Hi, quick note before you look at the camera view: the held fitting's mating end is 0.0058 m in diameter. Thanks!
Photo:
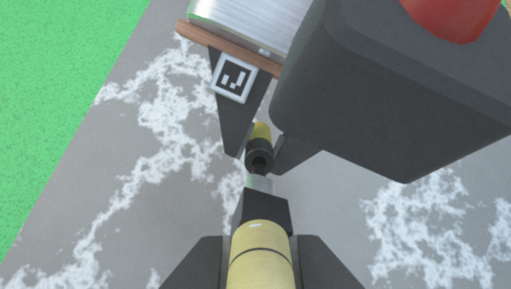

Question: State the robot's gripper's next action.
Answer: It's lined up and straight, so push it straight in.
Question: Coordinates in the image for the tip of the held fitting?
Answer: (258, 169)
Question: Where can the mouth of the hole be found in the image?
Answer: (259, 162)
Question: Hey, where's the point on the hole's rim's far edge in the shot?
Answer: (259, 169)
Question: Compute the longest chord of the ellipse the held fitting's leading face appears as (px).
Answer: 14
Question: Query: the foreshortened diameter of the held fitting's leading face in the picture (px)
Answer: 12
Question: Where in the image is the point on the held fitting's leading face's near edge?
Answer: (258, 163)
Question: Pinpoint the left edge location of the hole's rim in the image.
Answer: (252, 163)
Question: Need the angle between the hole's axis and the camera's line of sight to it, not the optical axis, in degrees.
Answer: 25
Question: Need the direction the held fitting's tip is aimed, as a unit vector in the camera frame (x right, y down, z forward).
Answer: [0.00, -0.37, 0.93]
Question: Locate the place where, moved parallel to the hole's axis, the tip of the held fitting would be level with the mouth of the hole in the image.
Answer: (258, 162)
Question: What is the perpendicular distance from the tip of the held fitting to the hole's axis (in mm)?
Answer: 0
